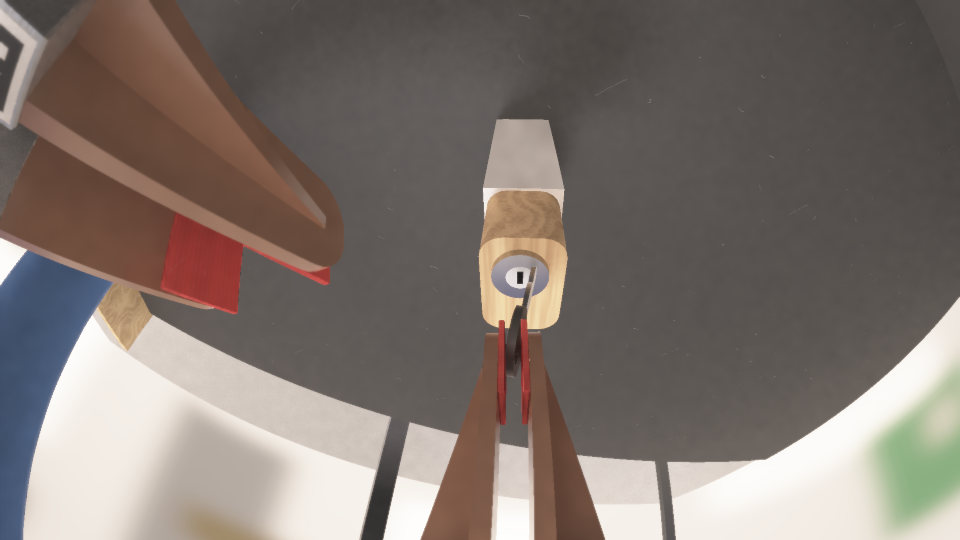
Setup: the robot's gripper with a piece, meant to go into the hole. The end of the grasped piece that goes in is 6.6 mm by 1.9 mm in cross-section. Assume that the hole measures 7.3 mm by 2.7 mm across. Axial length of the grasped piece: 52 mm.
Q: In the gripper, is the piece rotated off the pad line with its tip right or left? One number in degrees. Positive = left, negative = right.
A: -13
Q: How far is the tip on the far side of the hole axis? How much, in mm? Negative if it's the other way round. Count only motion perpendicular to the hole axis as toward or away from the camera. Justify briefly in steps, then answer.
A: Tip at (534, 267), hole at (520, 277)
Gap along the axis ≈ 0.3 mm
Pushed straight in, it lands at (534, 267)
Its miss has a component of 10.7 px towards the camera
Scale that way ≈ 1.75 px/mm
Offset = 10.7 / 1.75 = 6.1 mm
Answer: -6.1
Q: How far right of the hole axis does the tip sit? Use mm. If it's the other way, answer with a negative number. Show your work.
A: Tip at (534, 267), hole at (520, 277)
Gap along the axis ≈ 0.3 mm
Pushed straight in, it lands at (534, 267)
Its miss has a component of 14.6 px right
Scale that way ≈ 2.34 px/mm
Offset = 14.6 / 2.34 = 6.2 mm
Answer: 6.2
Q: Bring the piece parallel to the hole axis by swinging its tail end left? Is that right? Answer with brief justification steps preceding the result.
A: Tip at (534, 267)
50 mm back along its center line: (509, 366)
If it were straight, that would be at (535, 369)
The difference has a component of 25.9 px left
At about 3.09 px/mm, that's 25.9 / 3.09 = 8.4 mm
Its tail end leans asin(8.4 / 50) = 10° that way, so its tip points right
Answer: No
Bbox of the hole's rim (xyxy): [516, 271, 523, 284]
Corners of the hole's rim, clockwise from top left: (517, 271), (523, 271), (523, 284), (516, 283)
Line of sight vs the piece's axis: 41°
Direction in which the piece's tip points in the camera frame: [0.27, -0.62, 0.74]
